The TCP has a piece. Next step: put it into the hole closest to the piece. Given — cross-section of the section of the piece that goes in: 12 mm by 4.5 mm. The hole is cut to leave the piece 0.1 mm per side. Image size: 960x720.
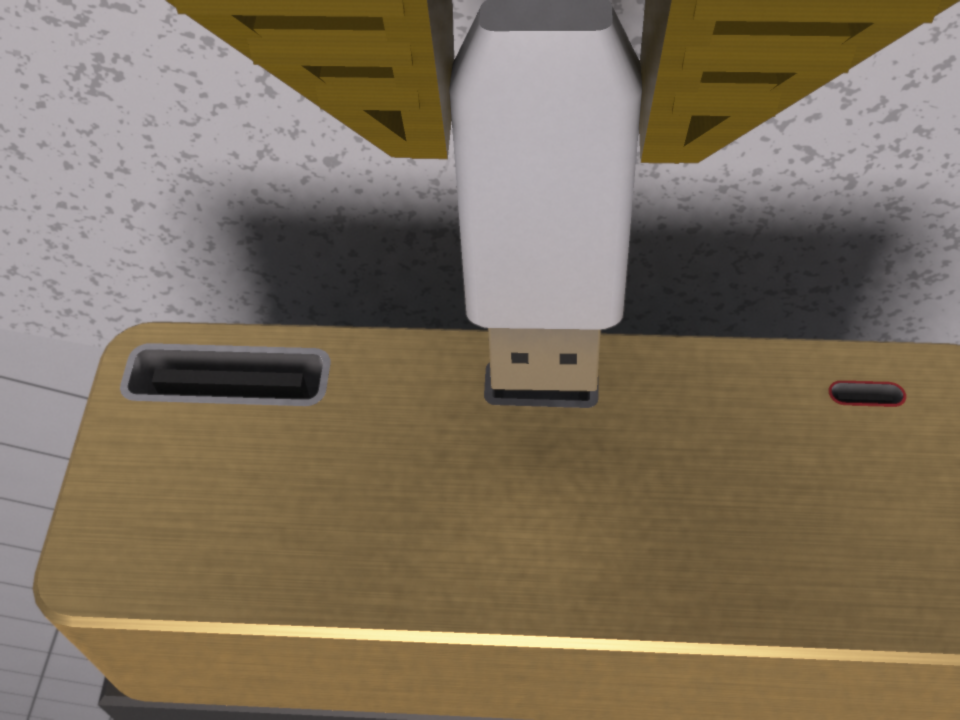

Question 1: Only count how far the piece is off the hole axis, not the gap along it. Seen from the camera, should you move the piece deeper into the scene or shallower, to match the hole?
Deeper
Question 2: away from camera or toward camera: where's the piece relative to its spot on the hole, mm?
toward camera, 5.6 mm
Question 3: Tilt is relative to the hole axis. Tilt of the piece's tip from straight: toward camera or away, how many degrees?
Toward, 6.6°
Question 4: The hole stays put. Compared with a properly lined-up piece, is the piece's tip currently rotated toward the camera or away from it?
The tip is rotated 6.6° toward the camera.
